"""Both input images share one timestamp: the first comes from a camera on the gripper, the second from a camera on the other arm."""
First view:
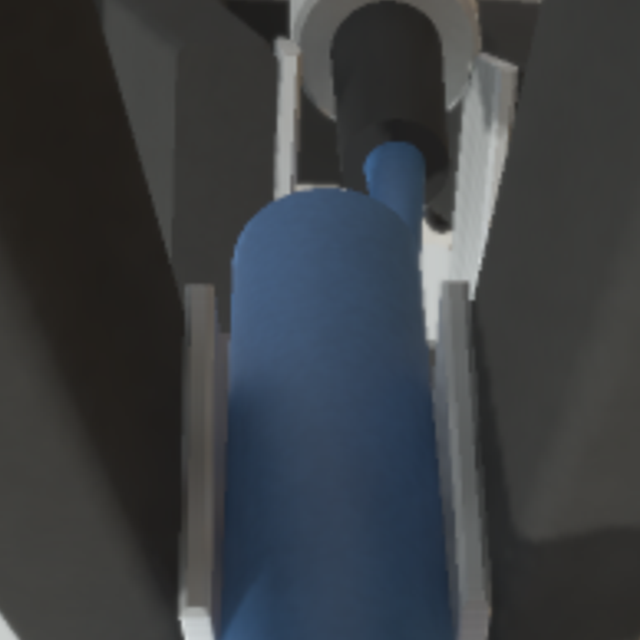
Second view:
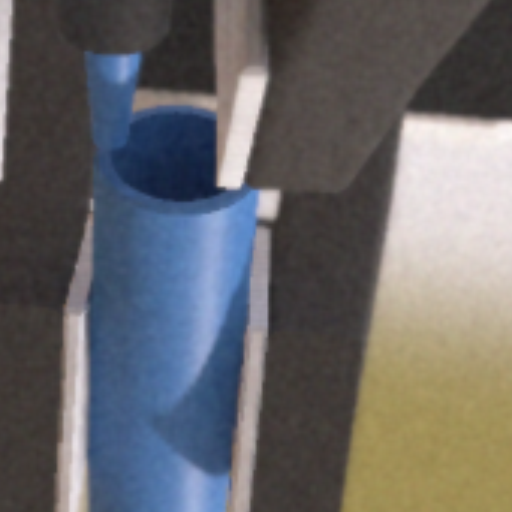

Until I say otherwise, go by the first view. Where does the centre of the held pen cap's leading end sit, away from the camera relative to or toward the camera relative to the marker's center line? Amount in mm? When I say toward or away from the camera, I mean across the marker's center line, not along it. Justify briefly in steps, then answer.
Leading end at x=326, y=265, marker at x=401, y=256
Gap along the axis ≈ 1.4 mm
Pushed straight on, it lands at x=326, y=253
Its miss has a component of 6.5 px toward the camera
Scale that way ≈ 12.06 px/mm
Offset = 6.5 / 12.06 = 0.5 mm
=> 0.5 mm toward

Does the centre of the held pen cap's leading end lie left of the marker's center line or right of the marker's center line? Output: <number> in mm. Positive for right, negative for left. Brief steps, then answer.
Leading end at x=326, y=265, marker at x=401, y=256
Gap along the axis ≈ 1.4 mm
Pushed straight on, it lands at x=326, y=253
Its miss has a component of 75.2 px left
Scale that way ≈ 14.52 px/mm
Offset = 75.2 / 14.52 = 5.2 mm
=> -5.2
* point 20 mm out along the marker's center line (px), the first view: x=416, y=452
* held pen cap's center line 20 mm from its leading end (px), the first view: x=332, y=465
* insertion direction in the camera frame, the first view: [-0.04, -0.75, 0.66]
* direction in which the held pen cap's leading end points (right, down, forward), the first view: [-0.04, -0.75, 0.66]
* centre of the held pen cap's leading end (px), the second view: x=178, y=155
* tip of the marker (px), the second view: x=110, y=138
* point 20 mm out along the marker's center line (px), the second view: x=105, y=323
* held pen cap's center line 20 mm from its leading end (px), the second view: x=166, y=337
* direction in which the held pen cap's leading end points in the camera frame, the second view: [0.04, -0.79, -0.61]
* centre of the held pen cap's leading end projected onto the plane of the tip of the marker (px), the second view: x=179, y=141

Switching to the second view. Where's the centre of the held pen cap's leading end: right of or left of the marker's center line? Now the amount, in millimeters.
5.2 mm right
